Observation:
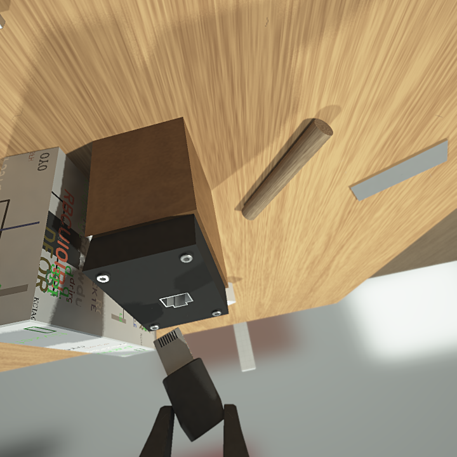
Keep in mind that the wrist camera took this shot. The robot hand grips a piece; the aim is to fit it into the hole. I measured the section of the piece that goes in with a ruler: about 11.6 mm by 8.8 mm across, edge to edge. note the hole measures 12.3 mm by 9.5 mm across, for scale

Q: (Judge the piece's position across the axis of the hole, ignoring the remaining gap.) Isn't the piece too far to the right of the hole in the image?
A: No
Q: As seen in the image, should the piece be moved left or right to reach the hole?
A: Right
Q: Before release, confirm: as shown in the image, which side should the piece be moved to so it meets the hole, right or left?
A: Right
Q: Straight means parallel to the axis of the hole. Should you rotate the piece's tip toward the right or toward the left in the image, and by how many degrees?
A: Toward the right, 25°
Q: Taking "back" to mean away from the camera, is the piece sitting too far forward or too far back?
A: too far back
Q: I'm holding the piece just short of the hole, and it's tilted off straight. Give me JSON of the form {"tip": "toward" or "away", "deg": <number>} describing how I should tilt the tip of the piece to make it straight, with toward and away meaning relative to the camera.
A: {"tip": "away", "deg": 10}
